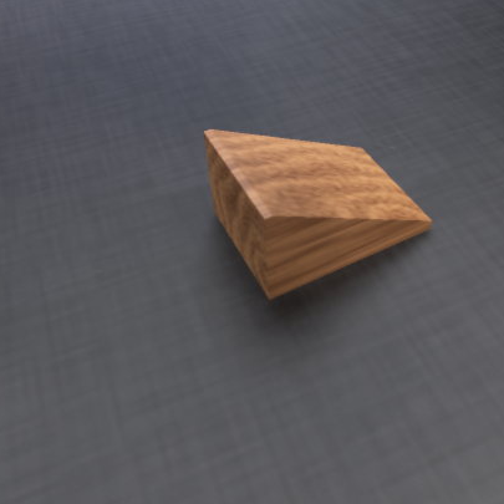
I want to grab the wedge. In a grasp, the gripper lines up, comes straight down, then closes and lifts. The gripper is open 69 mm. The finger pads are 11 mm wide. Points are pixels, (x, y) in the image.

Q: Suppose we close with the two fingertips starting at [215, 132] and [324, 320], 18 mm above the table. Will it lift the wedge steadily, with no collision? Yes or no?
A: Yes
